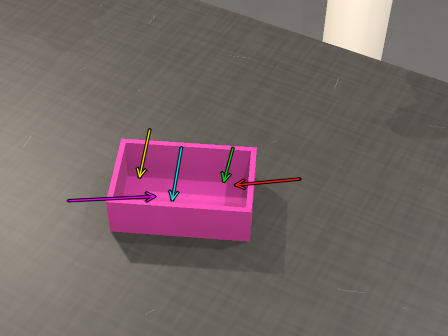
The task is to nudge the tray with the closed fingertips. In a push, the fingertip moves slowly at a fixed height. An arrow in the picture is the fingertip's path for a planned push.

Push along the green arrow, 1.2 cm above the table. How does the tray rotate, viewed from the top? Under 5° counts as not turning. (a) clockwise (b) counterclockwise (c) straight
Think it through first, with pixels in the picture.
The push goes from (232, 148) to (224, 181).
In the picture, it goes mostly down.
The center of mass is at (184, 192).
The push's line passes right of the center of mass.
Pushing down, right of the center of mass, turns it clockwise.
Answer: a
